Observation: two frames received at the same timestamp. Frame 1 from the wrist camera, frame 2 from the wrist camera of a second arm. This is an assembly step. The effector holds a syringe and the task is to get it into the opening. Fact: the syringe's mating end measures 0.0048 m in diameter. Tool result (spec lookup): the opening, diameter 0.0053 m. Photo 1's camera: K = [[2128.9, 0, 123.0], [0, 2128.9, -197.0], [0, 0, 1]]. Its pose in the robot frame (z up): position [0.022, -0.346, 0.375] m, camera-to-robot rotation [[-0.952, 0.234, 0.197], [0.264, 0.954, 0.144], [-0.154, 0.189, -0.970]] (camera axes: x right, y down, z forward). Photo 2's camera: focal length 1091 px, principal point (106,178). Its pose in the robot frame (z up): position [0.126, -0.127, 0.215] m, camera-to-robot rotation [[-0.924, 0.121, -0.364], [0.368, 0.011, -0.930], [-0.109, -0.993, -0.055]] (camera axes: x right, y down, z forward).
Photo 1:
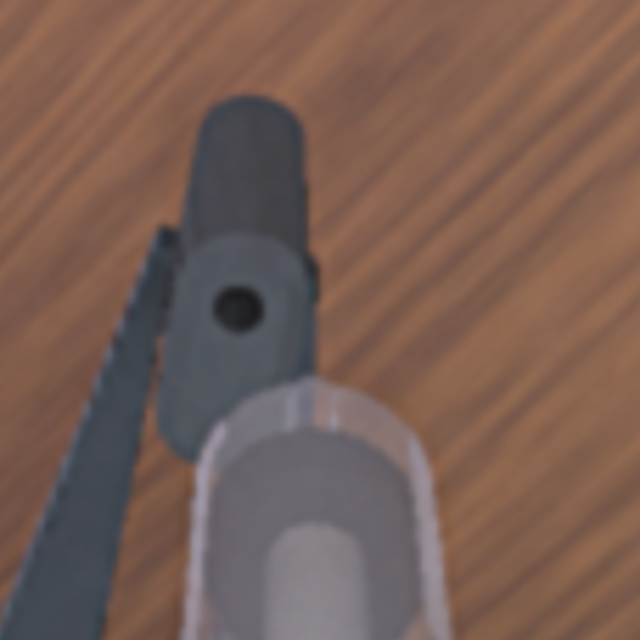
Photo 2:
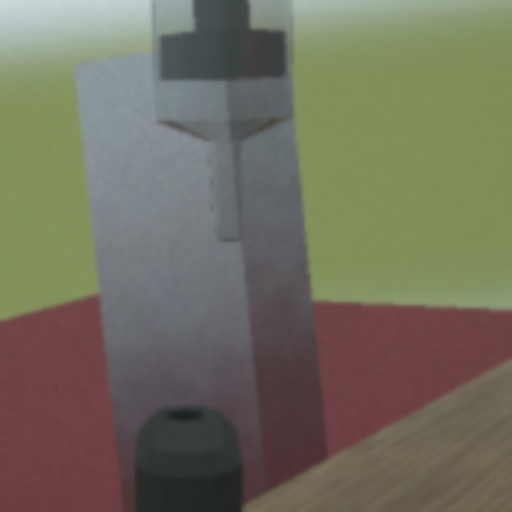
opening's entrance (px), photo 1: (238,309)
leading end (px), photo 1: (311,395)
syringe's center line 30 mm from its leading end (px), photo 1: (315,578)
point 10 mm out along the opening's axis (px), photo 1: (236,353)
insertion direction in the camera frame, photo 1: [0.08, -0.20, 0.98]
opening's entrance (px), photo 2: (185,415)
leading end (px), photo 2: (227,240)
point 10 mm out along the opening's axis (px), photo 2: (183,343)
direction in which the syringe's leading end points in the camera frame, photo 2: [0.03, 1.00, 0.05]
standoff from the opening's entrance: 24 mm
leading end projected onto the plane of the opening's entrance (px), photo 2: (231,407)
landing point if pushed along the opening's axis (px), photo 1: (309,286)

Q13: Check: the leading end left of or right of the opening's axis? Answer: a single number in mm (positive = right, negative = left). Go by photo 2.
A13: +6

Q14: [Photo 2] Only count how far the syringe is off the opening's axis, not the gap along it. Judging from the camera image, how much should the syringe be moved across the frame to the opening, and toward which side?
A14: 6 mm toward the left

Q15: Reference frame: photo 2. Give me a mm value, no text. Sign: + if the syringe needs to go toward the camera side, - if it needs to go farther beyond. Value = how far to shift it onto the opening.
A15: 4

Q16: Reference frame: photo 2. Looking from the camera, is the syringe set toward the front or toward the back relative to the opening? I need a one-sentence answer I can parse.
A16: It is set toward the back.

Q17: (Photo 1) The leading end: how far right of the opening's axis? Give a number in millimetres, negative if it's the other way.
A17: +7

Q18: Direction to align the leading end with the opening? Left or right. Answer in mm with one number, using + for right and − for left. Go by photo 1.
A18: -7

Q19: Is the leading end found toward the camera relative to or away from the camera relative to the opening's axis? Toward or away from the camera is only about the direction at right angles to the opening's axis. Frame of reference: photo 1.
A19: toward
